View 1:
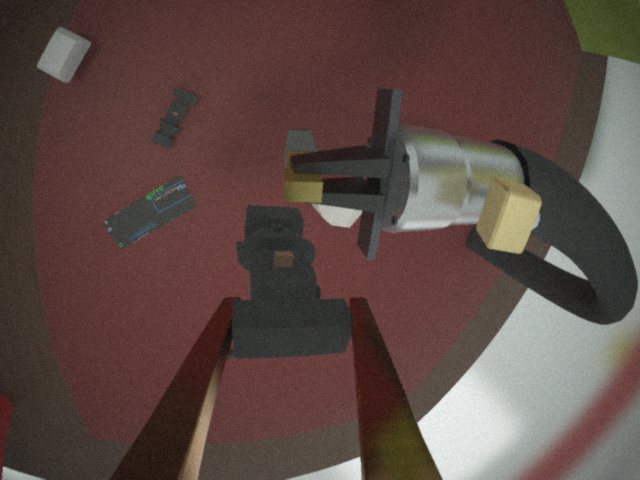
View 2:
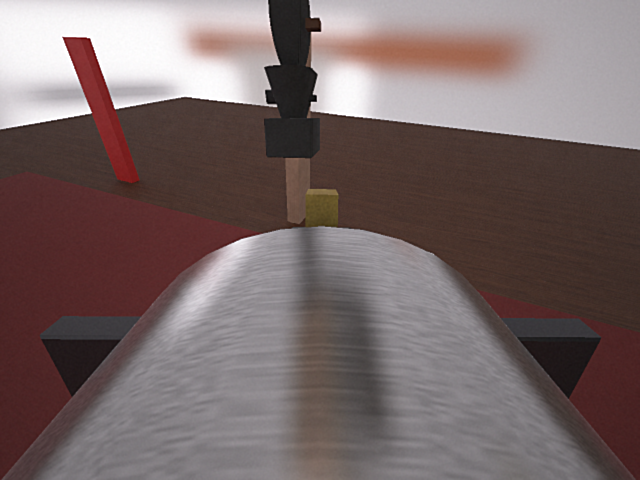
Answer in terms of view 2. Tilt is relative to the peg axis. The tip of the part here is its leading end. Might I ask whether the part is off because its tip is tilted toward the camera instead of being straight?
No
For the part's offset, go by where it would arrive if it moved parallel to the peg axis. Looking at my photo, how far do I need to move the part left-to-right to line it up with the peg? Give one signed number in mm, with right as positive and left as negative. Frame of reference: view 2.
+8.8 mm
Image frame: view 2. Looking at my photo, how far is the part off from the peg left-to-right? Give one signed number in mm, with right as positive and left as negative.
-8.8 mm
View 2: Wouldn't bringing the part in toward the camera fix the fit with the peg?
Yes
